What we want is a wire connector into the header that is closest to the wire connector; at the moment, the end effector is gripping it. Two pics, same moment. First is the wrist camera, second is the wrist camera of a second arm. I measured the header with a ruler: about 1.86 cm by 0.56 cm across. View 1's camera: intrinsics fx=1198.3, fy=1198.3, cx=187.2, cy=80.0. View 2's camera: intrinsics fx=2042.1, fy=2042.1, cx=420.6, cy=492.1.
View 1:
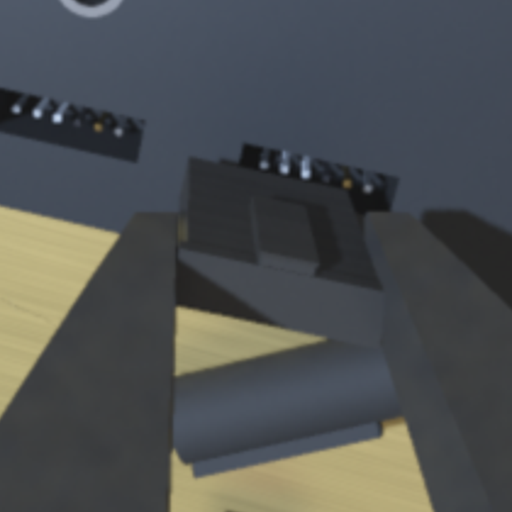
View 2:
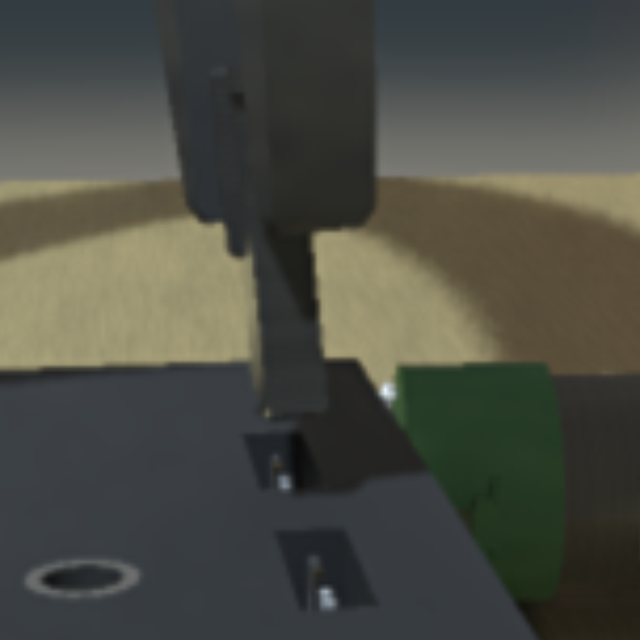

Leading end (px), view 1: (262, 193)
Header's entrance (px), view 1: (315, 181)
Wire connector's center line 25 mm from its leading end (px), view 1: (277, 285)
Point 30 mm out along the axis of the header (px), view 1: (312, 301)
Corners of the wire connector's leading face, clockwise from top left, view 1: (188, 155), (346, 189), (335, 230), (179, 196)
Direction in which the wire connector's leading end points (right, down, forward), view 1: [0.01, -0.25, 0.97]
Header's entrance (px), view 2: (281, 459)
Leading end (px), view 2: (289, 401)
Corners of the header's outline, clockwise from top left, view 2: (241, 433), (301, 431), (326, 486), (260, 489)
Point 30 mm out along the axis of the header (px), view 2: (276, 115)
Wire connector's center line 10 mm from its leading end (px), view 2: (278, 283)
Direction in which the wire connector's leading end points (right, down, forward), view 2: [0.08, 0.98, 0.20]
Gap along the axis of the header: 6.7 mm
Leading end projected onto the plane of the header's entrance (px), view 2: (290, 477)
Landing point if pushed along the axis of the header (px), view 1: (265, 171)
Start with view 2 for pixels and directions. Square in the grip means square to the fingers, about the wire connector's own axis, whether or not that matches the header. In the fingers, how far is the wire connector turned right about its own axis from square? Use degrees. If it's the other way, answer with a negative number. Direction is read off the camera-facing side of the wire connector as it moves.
-12.5
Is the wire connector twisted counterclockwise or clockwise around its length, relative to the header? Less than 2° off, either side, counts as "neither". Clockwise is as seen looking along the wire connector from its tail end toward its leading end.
neither
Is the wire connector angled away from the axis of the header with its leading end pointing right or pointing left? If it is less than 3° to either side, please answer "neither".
Right
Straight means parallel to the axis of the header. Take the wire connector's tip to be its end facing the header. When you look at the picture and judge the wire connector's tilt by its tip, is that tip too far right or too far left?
The tip is too far right.
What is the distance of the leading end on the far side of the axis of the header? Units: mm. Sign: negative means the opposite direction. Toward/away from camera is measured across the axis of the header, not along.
-5.9
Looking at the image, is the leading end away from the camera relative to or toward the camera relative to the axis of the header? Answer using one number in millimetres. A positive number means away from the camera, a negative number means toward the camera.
-5.9
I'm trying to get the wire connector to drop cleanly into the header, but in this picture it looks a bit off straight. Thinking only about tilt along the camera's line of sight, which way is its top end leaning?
Away from the camera
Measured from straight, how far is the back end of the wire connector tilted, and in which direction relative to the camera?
5.0°, away from the camera
